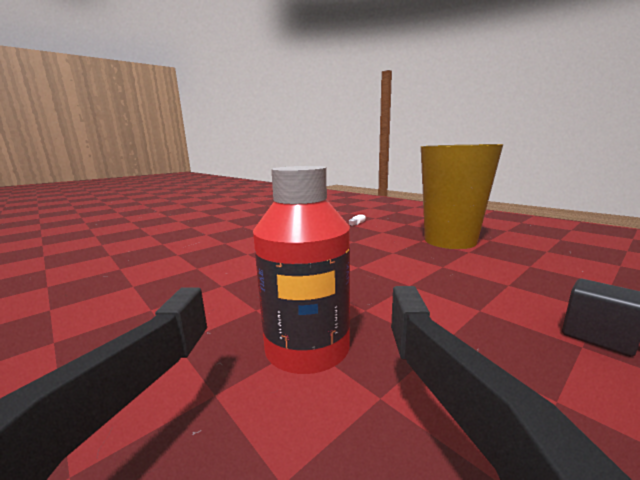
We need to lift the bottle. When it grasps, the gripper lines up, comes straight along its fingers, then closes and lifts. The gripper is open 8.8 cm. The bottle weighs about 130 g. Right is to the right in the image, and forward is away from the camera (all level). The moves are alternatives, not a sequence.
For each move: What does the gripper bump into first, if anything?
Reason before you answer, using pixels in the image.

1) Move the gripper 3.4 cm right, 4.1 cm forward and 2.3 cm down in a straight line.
Path of the gripper's tip: [296, 308] to [359, 306]
Height above the table: 4.4 cm to 2.0 cm
After 3.6 cm, a finger hits the bottle at [259, 292].
Answer: The bottle

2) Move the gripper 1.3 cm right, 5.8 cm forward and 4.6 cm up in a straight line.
Path of the gripper's tip: [296, 308] to [322, 191]
Height above the table: 4.4 cm to 8.9 cm
Nothing is in the way.
Answer: Nothing

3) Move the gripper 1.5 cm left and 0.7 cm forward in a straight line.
Path of the gripper's tip: [296, 308] to [267, 301]
Height above the table: 4.4 cm to 4.4 cm
Nothing is in the way.
Answer: Nothing
